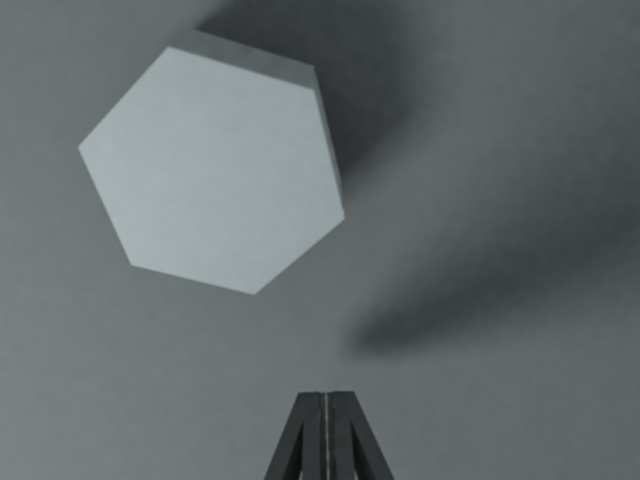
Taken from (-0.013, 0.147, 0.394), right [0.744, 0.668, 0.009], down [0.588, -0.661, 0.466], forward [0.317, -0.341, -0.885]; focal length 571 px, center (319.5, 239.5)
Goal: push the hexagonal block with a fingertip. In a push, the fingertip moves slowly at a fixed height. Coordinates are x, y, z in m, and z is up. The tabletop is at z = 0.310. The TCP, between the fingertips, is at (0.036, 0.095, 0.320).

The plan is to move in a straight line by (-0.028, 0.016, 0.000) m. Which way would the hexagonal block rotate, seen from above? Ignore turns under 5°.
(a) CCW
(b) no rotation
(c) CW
b

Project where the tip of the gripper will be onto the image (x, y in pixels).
(257, 249)

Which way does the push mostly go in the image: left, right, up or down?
up

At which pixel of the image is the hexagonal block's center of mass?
(223, 164)

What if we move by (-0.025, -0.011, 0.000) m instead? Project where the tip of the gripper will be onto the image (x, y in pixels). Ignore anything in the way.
(168, 368)

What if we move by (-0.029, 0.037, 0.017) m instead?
(363, 192)
